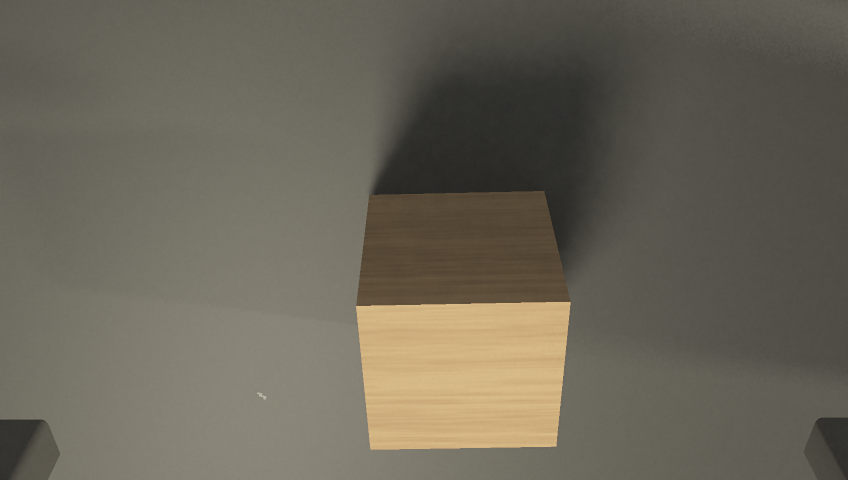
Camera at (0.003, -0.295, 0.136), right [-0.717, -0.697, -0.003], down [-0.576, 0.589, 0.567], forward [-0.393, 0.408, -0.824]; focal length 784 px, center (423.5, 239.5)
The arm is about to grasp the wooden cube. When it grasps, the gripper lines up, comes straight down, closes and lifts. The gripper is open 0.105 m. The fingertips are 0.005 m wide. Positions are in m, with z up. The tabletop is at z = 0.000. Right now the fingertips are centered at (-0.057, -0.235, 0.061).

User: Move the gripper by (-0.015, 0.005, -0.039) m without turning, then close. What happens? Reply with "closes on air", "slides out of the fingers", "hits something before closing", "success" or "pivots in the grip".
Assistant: success
